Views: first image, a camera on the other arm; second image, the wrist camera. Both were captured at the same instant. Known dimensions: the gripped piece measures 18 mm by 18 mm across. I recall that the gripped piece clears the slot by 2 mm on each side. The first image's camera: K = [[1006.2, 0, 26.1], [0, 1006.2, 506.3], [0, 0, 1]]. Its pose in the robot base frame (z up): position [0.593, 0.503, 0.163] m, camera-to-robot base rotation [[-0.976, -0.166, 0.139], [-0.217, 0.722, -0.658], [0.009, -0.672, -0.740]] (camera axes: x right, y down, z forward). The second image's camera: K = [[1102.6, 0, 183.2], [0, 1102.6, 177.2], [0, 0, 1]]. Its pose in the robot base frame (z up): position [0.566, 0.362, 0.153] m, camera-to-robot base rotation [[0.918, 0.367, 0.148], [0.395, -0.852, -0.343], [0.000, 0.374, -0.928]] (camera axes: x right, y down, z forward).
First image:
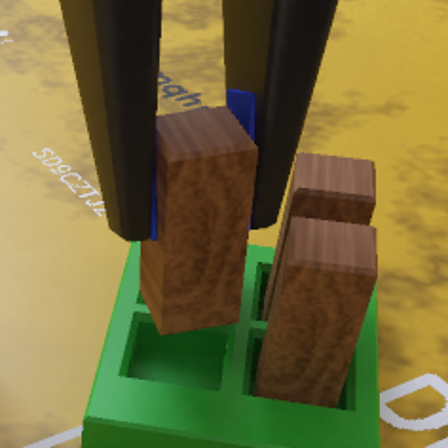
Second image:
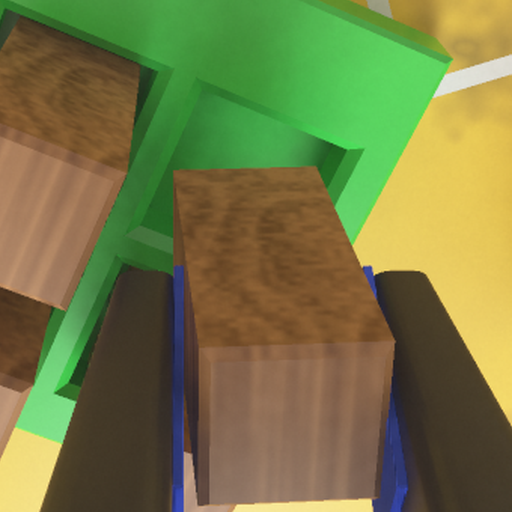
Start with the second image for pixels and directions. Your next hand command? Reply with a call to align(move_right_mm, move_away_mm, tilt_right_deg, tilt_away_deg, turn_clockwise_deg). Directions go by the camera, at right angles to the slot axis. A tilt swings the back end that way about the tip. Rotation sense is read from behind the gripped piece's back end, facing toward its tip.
align(0.7, -0.2, -4, -2, 23)
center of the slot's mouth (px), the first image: (178, 350)
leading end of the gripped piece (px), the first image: (187, 308)
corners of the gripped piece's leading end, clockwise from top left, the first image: (144, 294), (210, 283), (232, 323), (163, 335)
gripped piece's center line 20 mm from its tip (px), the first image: (192, 232)
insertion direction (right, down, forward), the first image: [-0.01, 0.67, 0.74]
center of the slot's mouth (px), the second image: (242, 192)
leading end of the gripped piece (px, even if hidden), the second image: (242, 229)
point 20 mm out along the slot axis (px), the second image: (251, 255)
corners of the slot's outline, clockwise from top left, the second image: (202, 93), (349, 153), (280, 285), (139, 230)
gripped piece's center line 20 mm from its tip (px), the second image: (262, 307)
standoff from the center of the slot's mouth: 11.7 mm
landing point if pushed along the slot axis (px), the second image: (238, 194)
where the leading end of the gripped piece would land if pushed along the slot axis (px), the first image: (181, 349)
